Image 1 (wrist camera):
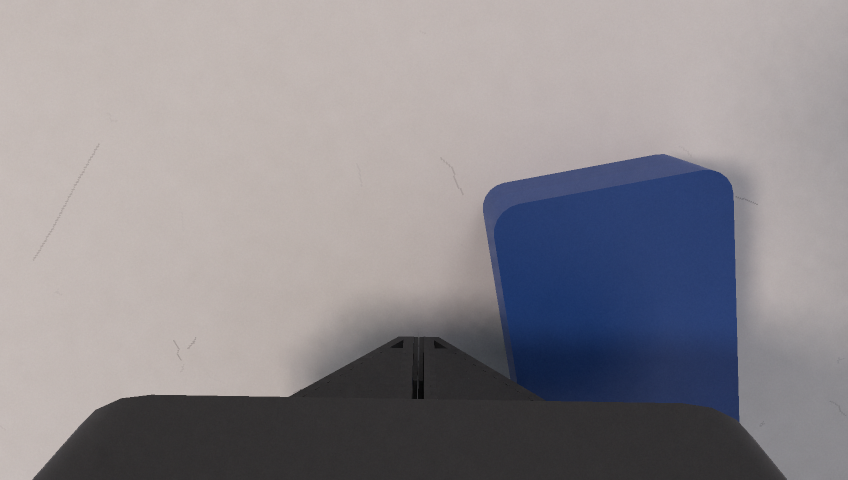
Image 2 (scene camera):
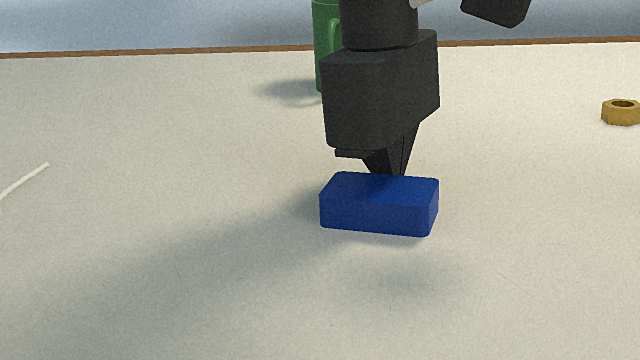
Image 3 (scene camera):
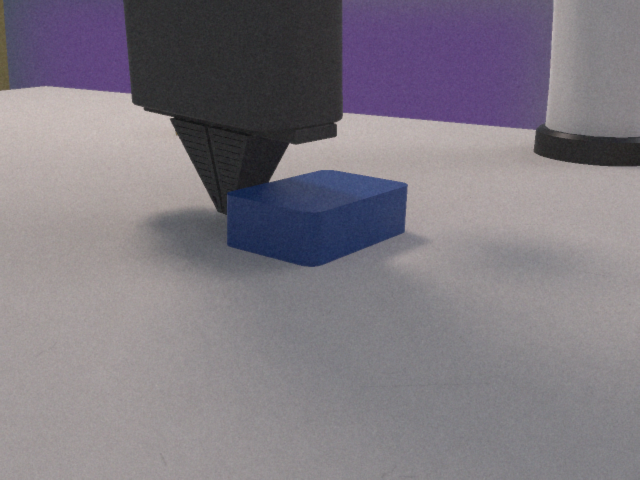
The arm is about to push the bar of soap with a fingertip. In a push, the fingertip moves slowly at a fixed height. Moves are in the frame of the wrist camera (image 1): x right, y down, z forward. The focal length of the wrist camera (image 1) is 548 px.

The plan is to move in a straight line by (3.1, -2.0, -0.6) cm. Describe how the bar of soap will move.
It slides, and turns clockwise by about 10° (seen from above).

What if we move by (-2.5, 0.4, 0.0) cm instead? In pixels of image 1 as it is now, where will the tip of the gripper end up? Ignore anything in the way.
(324, 375)
